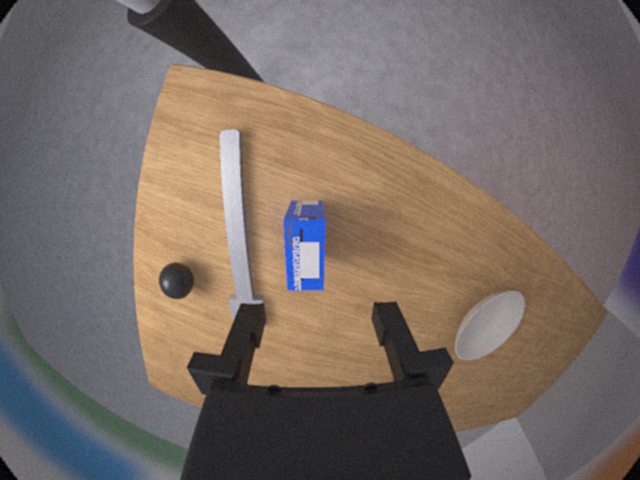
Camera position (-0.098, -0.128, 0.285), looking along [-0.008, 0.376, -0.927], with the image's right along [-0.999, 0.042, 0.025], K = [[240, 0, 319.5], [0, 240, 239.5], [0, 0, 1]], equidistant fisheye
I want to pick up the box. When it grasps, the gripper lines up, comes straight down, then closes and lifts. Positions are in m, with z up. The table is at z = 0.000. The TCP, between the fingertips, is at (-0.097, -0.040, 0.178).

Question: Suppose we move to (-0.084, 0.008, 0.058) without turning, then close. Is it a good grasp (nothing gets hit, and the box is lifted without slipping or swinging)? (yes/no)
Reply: yes

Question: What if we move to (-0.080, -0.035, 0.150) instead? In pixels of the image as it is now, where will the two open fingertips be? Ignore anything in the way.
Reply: (250, 291) and (339, 291)

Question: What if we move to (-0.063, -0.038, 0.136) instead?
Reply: (232, 277) and (314, 278)

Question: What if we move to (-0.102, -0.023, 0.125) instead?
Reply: (286, 286) and (363, 285)

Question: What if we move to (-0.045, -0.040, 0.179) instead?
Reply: (186, 310) and (282, 316)

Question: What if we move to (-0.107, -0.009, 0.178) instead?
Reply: (289, 346) and (383, 343)

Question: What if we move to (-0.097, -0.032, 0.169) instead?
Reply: (269, 312) and (368, 311)

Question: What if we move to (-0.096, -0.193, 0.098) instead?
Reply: (267, 68) and (348, 67)

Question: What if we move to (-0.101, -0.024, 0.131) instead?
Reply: (283, 289) and (363, 288)
